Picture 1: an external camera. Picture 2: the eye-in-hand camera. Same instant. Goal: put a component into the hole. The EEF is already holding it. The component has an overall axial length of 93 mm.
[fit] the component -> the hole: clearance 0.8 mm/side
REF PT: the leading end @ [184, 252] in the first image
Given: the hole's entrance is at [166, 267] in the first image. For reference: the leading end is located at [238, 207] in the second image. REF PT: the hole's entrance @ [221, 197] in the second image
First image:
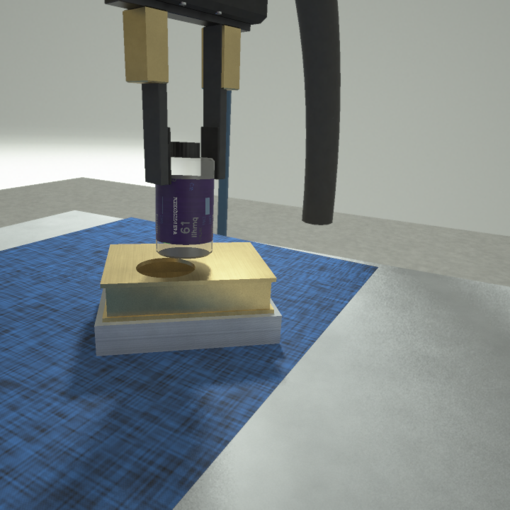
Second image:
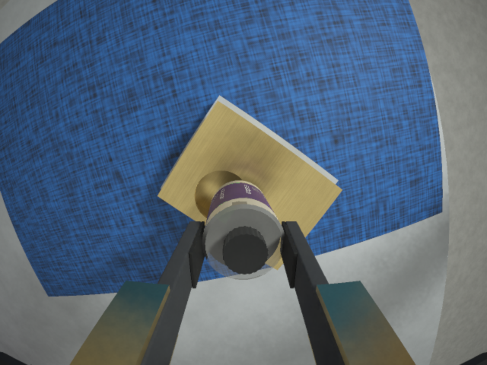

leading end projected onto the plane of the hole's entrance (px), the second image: [238, 203]
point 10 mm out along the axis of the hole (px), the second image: [220, 200]
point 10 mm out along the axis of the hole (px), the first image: [165, 256]
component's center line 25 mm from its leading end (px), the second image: [239, 216]
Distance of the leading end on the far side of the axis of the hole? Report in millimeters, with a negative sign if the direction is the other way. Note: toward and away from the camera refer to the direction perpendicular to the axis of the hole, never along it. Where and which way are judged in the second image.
2.9
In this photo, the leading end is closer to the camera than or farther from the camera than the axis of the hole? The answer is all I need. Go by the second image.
farther
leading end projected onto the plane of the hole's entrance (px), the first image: [184, 265]
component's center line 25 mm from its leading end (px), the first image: [184, 224]
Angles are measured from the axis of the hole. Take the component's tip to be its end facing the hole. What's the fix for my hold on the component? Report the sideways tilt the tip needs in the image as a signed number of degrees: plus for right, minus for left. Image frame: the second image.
3°
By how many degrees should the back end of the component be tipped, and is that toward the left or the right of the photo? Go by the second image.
3°, toward the left.
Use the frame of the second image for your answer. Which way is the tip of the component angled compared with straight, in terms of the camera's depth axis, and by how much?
Away from the camera, 4°
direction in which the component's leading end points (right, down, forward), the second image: [-0.06, -0.18, 0.98]
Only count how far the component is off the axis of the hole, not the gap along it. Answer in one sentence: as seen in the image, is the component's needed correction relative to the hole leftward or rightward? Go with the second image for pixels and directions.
Its needed correction is leftward.
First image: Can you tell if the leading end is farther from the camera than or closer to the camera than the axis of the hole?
farther
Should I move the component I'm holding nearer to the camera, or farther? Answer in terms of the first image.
I should move it nearer.
